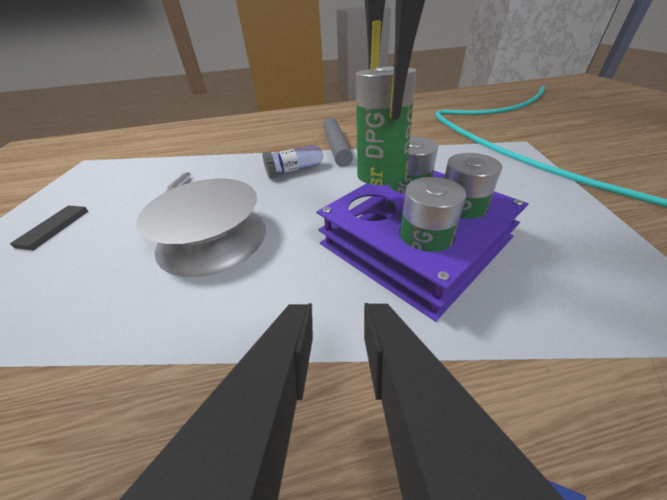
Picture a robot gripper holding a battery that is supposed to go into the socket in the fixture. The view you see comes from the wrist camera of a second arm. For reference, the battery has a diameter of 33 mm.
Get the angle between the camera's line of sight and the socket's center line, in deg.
56.3
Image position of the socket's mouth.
(372, 206)
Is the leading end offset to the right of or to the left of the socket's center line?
Right
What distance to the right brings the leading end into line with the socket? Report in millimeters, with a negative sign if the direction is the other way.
-5.2
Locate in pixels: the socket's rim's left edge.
(348, 206)
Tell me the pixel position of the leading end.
(381, 175)
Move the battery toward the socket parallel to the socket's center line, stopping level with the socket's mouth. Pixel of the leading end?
(379, 205)
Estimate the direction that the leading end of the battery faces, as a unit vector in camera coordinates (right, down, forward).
[0.06, 0.80, 0.60]
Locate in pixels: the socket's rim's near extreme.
(371, 221)
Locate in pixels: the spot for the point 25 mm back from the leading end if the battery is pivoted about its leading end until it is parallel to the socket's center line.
(384, 138)
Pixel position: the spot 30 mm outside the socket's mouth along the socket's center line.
(374, 168)
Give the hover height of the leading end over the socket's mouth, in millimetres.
24.0
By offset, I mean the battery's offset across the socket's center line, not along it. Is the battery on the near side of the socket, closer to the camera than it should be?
No
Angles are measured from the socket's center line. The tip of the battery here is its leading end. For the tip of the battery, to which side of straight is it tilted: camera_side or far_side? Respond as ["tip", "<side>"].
["tip", "camera_side"]
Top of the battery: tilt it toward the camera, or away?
Toward
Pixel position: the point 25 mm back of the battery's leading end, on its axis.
(383, 137)
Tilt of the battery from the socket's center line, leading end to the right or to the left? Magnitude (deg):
1.5° right
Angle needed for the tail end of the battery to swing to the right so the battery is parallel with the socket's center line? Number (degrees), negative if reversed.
1.5
